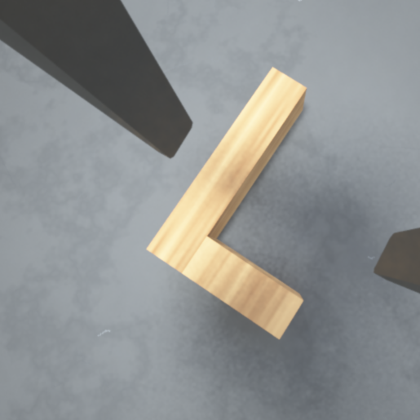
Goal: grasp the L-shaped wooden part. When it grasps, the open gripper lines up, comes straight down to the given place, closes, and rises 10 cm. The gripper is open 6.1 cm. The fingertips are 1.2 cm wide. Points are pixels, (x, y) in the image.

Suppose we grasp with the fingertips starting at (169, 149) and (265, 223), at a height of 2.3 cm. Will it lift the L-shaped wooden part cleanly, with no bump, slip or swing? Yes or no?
Yes
